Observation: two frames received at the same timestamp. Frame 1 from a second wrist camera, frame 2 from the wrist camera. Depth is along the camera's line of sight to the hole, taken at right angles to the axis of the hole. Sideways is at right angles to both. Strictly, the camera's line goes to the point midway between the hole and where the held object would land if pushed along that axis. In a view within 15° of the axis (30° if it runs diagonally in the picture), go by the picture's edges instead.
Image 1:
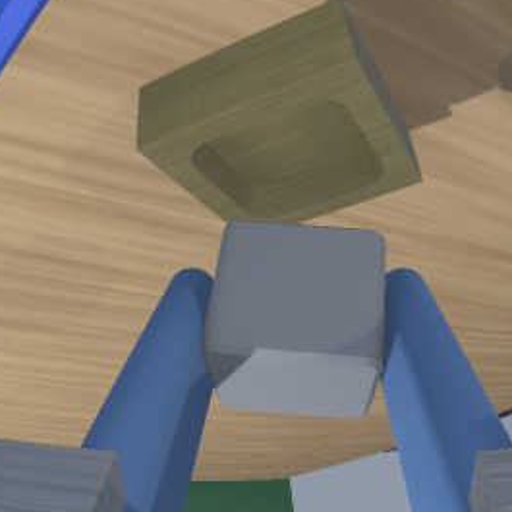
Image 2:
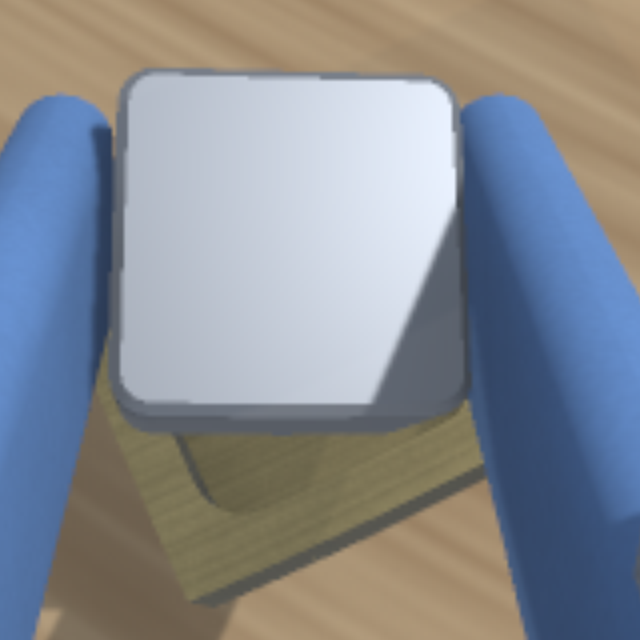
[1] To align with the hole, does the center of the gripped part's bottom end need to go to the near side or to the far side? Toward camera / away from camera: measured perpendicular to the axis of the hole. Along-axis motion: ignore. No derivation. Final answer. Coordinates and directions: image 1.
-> far side
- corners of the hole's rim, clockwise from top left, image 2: (103, 274), (357, 154), (491, 398), (216, 531)
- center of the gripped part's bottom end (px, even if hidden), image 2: (266, 291)
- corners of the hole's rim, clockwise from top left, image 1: (179, 153), (336, 90), (391, 177), (258, 223)
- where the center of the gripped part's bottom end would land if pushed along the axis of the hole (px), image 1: (289, 162)
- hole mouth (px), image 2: (290, 337)
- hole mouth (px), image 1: (291, 166)
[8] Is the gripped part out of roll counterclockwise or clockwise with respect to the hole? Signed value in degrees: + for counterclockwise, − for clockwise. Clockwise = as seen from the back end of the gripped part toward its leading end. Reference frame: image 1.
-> -25
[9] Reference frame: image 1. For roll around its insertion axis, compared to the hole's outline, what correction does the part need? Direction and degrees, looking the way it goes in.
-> Counterclockwise 25°
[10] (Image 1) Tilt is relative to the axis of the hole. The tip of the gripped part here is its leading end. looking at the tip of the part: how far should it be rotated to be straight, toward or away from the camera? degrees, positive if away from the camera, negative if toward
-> -8°
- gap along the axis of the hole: 23.9 mm
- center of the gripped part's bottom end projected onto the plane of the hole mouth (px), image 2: (293, 350)
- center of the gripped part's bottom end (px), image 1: (304, 265)
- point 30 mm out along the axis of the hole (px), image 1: (310, 298)
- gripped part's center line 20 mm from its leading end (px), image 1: (294, 364)
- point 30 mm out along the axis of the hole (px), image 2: (253, 256)
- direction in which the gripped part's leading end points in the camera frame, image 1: [0.10, -0.78, 0.62]
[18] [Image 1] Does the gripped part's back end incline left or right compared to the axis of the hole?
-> left
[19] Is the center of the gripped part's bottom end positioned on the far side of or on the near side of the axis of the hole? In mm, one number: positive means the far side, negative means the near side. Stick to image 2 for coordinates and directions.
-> -1.6
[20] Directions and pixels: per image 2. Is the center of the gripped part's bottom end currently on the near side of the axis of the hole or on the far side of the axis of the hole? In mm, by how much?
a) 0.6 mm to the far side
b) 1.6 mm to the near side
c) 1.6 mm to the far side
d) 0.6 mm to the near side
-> b
